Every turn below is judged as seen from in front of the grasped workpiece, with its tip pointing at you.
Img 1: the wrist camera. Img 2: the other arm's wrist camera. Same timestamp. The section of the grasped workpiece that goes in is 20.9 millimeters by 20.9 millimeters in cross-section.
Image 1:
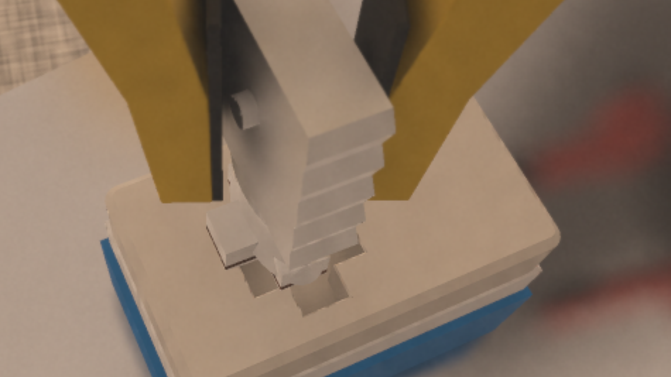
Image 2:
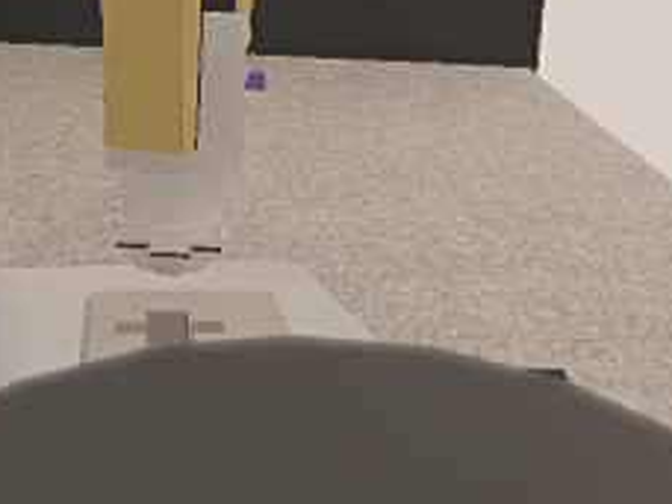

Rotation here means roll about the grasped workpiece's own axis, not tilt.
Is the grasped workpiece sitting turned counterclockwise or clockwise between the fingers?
Clockwise
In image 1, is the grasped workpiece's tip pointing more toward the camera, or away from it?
Away
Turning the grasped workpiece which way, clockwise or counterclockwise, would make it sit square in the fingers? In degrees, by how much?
22 degrees counterclockwise
